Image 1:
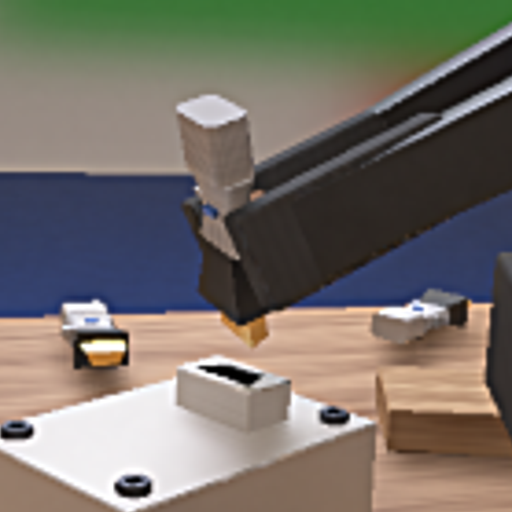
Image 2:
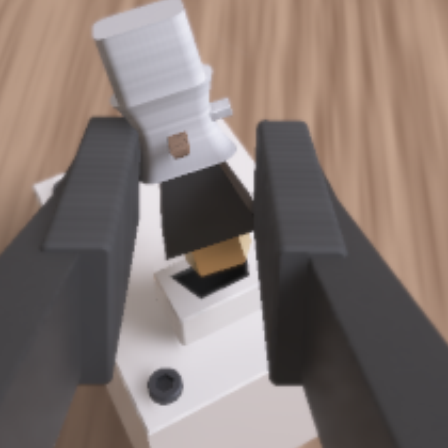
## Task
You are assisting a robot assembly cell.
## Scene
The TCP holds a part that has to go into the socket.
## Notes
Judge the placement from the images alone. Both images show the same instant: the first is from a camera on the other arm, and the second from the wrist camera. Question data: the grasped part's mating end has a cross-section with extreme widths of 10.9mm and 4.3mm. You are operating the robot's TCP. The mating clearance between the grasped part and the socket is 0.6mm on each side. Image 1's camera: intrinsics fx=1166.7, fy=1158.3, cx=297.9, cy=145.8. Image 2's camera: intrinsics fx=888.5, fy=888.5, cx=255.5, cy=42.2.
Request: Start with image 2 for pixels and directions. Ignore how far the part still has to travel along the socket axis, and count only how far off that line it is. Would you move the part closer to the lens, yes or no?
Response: No
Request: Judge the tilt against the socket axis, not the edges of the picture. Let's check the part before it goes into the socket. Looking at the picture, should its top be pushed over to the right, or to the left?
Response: Right
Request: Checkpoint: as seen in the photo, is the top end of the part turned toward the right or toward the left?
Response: left
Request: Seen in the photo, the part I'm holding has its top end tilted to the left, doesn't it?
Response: Yes
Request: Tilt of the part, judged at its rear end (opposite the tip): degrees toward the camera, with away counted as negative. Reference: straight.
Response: -17°
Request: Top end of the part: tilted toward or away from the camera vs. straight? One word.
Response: away
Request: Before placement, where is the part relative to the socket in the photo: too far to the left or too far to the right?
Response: It's too far to the right.
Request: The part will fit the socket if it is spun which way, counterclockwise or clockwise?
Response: counterclockwise
